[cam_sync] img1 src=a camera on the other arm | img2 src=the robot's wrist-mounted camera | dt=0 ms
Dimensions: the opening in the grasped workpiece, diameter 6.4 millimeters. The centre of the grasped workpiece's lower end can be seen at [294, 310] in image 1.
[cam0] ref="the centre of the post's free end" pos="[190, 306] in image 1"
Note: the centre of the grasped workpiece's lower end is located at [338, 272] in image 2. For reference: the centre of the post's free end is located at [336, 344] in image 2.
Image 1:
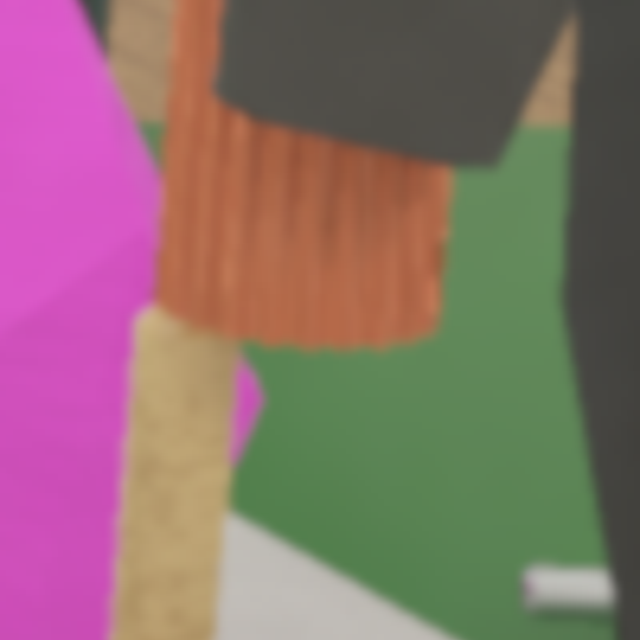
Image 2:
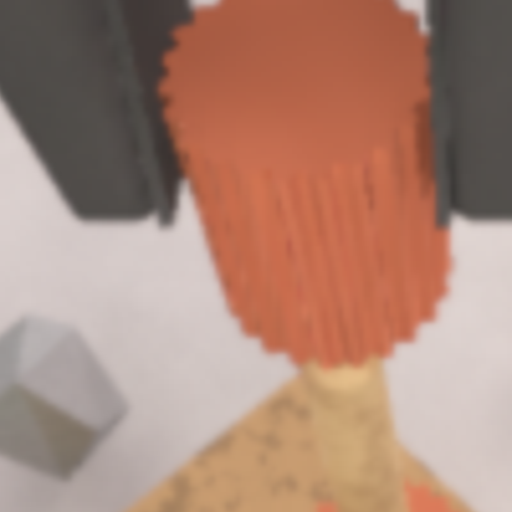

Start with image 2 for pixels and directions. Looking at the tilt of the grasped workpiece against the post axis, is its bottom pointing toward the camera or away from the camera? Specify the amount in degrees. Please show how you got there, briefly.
If it were straight, the grasped workpiece would be seen about 35° from end-on
It's seen about 35° from end-on
Its tail end leans 35 - 35 = 0°
So: 0 degrees
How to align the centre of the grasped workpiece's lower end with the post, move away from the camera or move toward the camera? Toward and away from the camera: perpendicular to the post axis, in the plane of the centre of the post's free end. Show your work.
Image 2: bottom at [338, 272], post at [336, 344]
Image 1: bottom at [294, 310], post at [190, 306]
Let g be the gap along the axis, d the offset away from image 2's camera, and s the offset to the right in image 2
s ≈ 1.1 mm
In image 2 it looks 5.1 mm out along the axis: 0.53 g + 0.85 d - 0.01 s = 5.1
In image 1 it looks 0.3 mm out along the axis: 0.97 g + 0.07 d - 0.23 s = 0.3
Solving: g = 0.1 mm, d = 5.9 mm
So: toward
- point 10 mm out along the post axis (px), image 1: [204, 134]
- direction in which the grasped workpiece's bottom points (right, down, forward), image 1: [-0.08, 0.99, 0.07]
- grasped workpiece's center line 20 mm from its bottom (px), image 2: [300, 83]
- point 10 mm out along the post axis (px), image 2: [319, 262]
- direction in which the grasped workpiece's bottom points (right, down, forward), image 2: [0.02, 0.48, 0.88]
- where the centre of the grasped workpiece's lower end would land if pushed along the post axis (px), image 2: [338, 273]
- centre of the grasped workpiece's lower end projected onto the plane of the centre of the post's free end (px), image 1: [294, 313]
